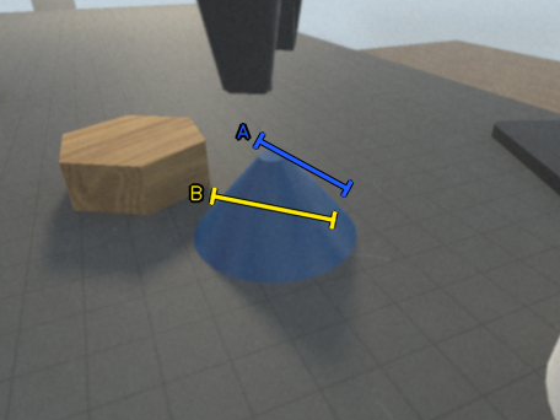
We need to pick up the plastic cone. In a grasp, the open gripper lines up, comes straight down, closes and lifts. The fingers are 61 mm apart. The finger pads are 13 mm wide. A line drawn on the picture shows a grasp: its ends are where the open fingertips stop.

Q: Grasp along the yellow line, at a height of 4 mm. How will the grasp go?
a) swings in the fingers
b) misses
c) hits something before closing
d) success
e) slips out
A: c
